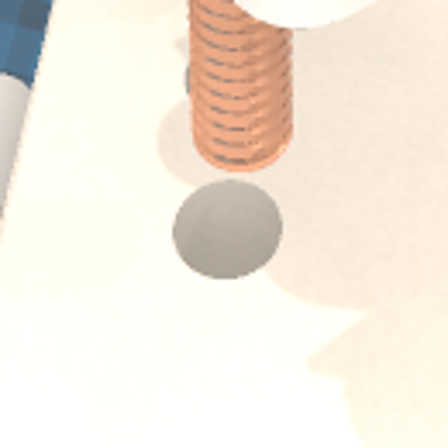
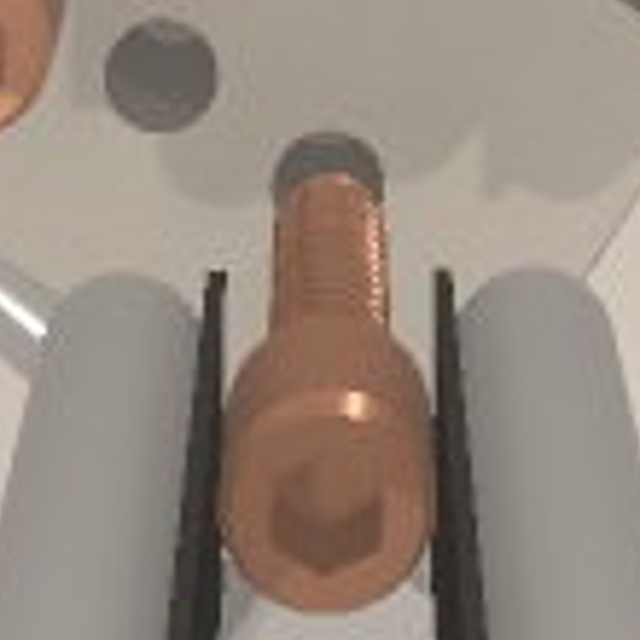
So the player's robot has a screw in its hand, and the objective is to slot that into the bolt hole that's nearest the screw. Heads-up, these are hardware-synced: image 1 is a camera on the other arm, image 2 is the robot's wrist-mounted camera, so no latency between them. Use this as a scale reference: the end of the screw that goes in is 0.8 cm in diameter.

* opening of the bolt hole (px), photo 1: [227, 227]
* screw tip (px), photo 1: [242, 132]
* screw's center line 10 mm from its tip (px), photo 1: [240, 13]
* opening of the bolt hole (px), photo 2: [328, 188]
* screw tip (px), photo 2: [329, 227]
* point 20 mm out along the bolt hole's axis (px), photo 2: [328, 366]
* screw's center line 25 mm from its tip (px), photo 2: [327, 484]
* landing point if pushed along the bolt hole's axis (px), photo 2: [329, 168]
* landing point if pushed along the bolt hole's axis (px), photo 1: [243, 218]

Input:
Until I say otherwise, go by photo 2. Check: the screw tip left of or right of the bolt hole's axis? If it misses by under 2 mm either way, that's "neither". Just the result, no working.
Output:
neither

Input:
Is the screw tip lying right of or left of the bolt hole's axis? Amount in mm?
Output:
right, 0.1 mm

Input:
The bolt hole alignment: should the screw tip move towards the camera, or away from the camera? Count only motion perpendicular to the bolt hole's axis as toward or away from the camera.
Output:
away

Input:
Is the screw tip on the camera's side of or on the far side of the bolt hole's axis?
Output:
camera's side

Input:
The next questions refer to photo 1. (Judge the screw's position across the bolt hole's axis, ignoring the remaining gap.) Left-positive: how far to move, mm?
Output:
1.3 mm

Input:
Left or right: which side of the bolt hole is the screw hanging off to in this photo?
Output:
right

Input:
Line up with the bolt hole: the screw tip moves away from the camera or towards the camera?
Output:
towards
